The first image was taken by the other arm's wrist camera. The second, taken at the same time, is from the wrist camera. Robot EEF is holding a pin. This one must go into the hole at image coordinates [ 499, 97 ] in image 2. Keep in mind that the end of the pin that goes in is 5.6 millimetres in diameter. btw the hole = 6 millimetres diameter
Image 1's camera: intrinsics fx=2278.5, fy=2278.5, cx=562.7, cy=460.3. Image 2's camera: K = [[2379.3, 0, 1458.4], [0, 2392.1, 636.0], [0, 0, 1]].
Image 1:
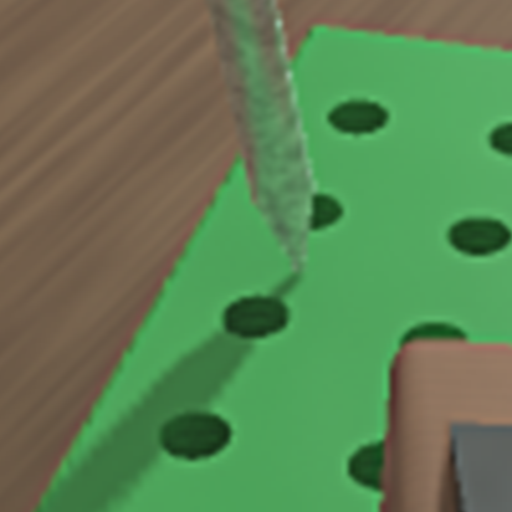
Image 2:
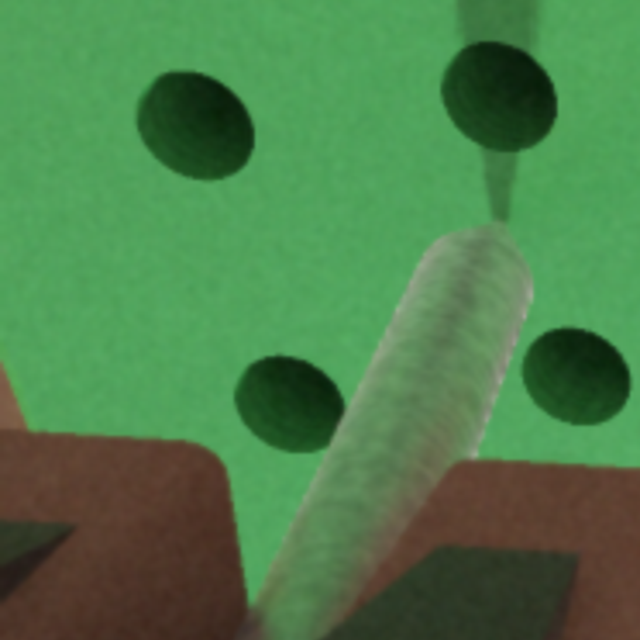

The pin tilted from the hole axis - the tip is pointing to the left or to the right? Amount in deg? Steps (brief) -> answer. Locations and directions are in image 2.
Tip at (499, 227)
30 mm back along its center line: (401, 458)
If it were straight, that would be at (306, 460)
The difference has a component of 92.3 px to the right
At about 23.62 px/mm, that's 92.3 / 23.62 = 3.9 mm
Its tail end leans asin(3.9 / 30) = 7° that way, so its tip points to the left
Final answer: 7° left
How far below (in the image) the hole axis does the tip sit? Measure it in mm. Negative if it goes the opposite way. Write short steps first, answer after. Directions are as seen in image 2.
Tip at (499, 227), hole at (499, 97)
Gap along the axis ≈ 0.2 mm
Pushed straight in, it lands at (500, 226)
Its miss has a component of 130.8 px toward the bottom of the picture
Scale that way ≈ 18.52 px/mm
Offset = 130.8 / 18.52 = 7.1 mm
Final answer: +7.1
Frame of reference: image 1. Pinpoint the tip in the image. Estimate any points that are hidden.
(299, 270)
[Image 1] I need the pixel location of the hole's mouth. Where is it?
(255, 316)
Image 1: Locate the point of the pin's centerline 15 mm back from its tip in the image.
(268, 125)
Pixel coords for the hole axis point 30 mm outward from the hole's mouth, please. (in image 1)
(227, 13)
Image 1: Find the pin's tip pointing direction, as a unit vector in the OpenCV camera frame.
[0.11, 0.77, 0.63]
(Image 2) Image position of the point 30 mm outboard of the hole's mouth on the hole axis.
(300, 303)
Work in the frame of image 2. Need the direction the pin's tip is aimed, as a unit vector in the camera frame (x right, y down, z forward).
[-0.20, -0.48, 0.85]
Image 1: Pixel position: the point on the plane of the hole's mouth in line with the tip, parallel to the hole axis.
(299, 272)
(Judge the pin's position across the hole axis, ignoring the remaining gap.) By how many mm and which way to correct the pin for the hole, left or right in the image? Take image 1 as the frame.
4.1 mm left
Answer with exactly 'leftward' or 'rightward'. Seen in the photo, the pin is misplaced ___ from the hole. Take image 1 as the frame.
rightward
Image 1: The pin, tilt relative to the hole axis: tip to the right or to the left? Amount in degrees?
7° right
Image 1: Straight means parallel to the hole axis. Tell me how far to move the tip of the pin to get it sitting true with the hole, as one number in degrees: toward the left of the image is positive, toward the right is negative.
7°
